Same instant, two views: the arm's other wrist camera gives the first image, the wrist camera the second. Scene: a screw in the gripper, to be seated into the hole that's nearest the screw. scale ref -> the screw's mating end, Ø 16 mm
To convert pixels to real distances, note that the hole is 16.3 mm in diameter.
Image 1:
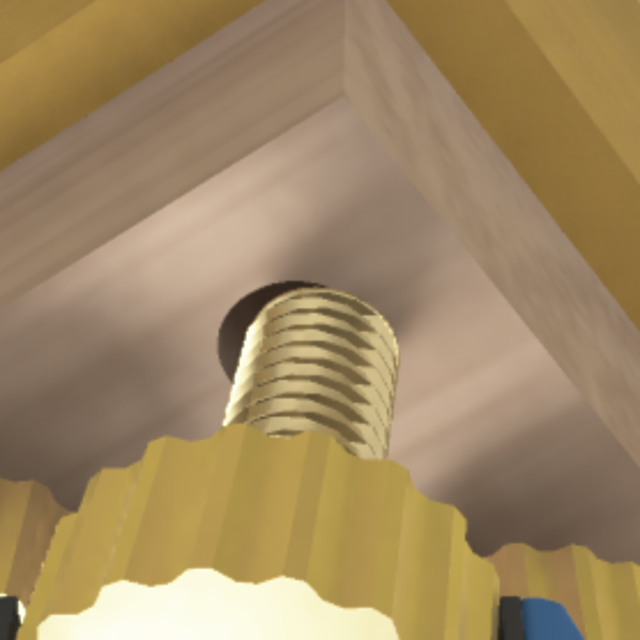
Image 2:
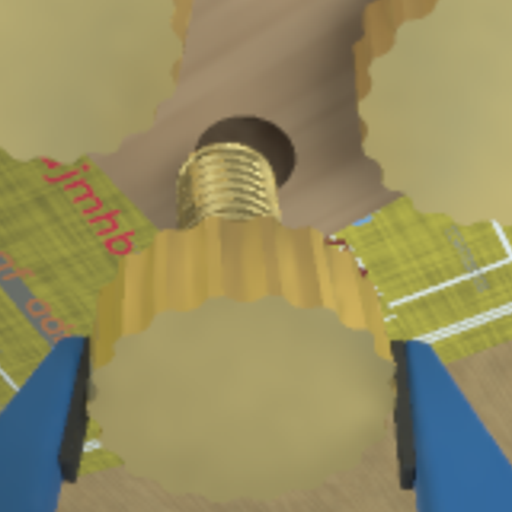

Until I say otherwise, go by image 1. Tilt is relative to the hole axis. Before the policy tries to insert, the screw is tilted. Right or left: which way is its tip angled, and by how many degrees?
Right, 6 degrees

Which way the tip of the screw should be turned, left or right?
It should be turned to the left.

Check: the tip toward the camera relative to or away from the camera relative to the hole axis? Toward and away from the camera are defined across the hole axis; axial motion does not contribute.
Toward

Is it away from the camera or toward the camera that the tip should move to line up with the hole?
Away

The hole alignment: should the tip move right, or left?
Left

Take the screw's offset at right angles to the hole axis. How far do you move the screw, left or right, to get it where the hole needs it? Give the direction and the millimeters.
2.9 mm left

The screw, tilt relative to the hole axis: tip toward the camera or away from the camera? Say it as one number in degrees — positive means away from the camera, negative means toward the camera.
-1
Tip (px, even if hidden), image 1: [323, 347]
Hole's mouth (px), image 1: [295, 347]
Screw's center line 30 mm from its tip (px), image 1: [281, 565]
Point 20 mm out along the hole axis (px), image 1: [288, 478]
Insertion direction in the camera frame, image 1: [0.00, -0.40, 0.92]
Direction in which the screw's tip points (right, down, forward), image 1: [0.10, -0.41, 0.91]
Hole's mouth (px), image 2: [245, 158]
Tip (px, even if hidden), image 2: [225, 180]
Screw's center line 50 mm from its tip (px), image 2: [244, 407]
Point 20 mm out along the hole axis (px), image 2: [238, 234]
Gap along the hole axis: 3.2 mm
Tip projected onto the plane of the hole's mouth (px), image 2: [227, 169]
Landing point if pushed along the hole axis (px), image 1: [324, 328]
